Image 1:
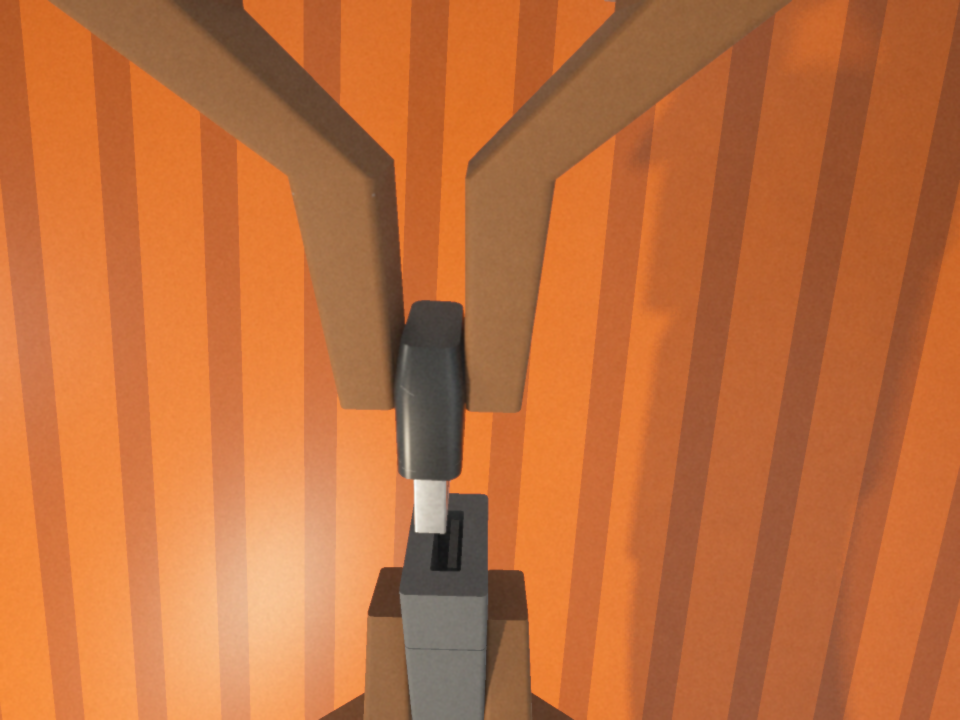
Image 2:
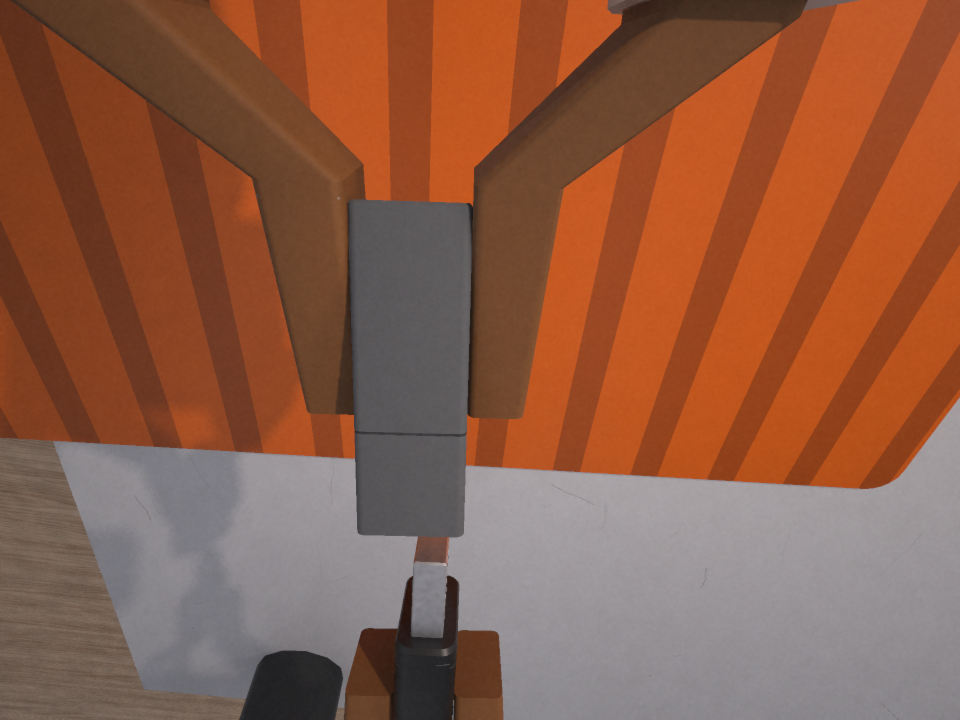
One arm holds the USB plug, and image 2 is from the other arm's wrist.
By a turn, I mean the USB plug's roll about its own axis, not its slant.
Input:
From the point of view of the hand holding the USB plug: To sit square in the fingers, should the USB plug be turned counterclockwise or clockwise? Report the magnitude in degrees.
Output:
0°
